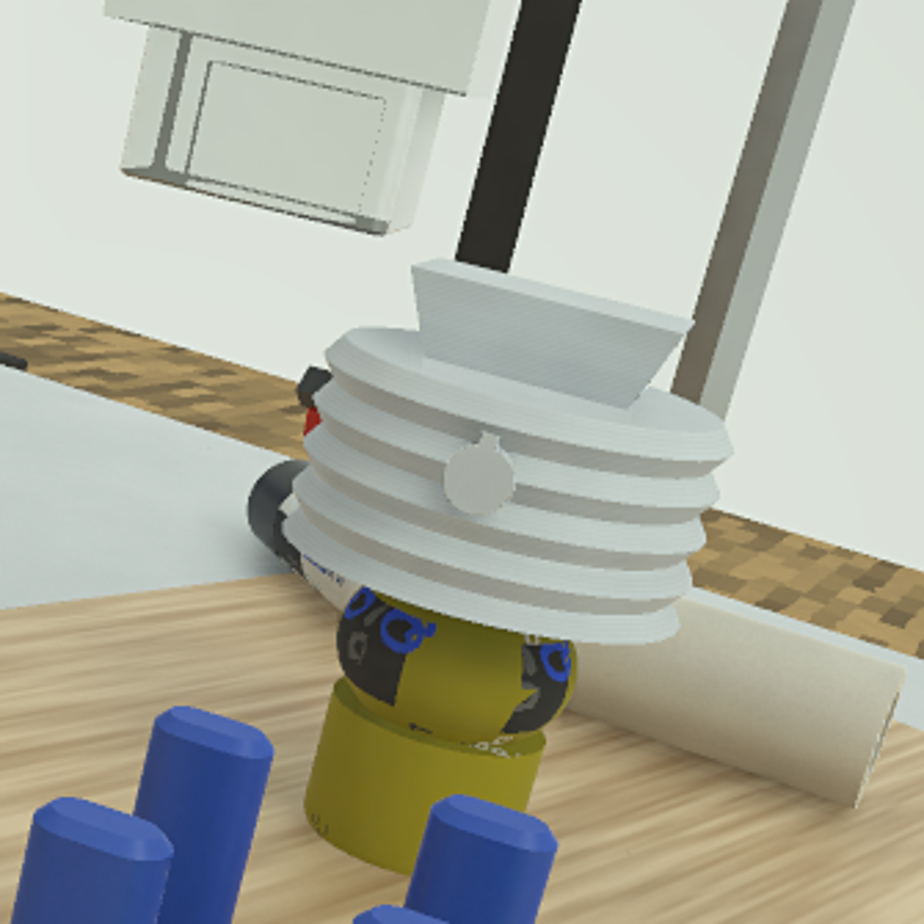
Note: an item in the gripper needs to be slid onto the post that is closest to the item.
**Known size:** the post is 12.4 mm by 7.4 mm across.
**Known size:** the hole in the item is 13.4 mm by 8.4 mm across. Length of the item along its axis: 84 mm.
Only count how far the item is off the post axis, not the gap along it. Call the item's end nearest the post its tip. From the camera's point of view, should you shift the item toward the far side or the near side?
The far side
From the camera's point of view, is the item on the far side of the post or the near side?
The near side
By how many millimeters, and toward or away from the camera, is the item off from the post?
3.8 mm toward the camera.
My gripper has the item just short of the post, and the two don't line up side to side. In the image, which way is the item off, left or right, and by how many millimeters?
Right, 1.7 mm
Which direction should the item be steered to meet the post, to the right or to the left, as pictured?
It should be steered to the left.
